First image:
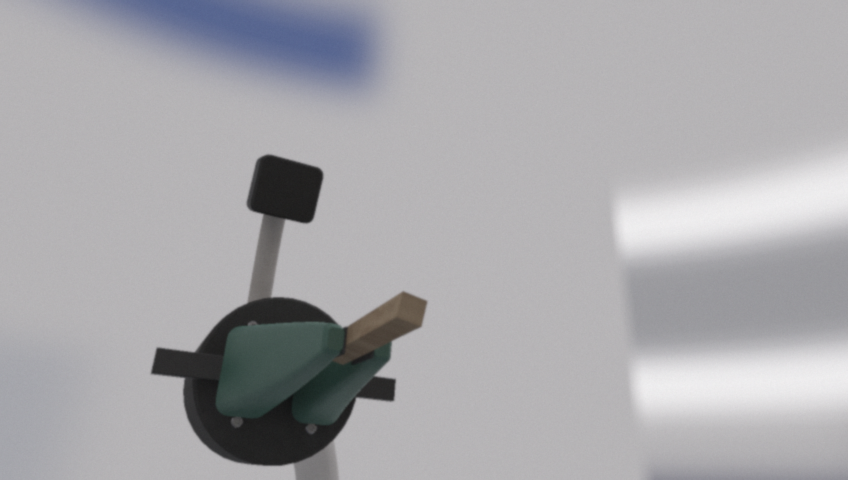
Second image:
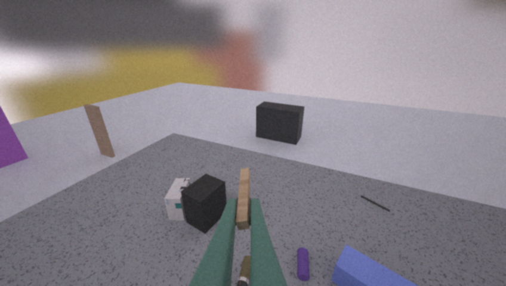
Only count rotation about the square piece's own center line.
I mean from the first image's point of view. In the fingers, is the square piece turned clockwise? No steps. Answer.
yes

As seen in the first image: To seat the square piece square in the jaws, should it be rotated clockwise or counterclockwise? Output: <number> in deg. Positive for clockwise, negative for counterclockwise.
-11

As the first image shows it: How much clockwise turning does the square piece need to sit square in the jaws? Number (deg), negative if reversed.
-11
